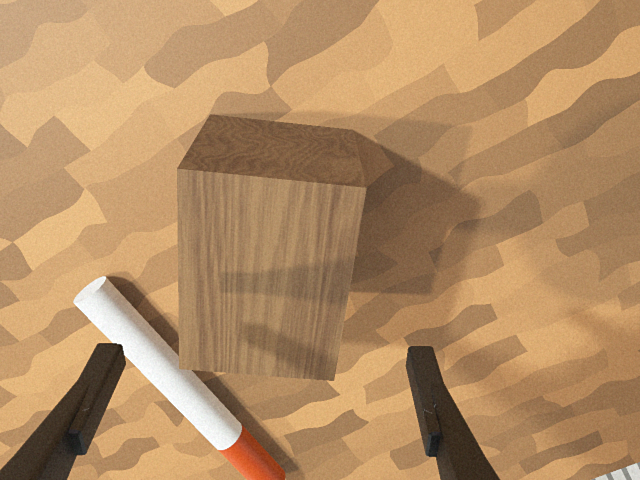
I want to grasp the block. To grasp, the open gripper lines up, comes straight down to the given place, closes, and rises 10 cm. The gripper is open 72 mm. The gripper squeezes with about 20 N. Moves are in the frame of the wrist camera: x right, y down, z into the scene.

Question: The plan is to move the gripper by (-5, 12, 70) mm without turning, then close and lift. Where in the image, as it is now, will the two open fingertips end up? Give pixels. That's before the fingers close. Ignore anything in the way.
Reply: (178, 347) and (365, 349)

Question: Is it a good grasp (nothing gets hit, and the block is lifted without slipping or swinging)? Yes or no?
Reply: No
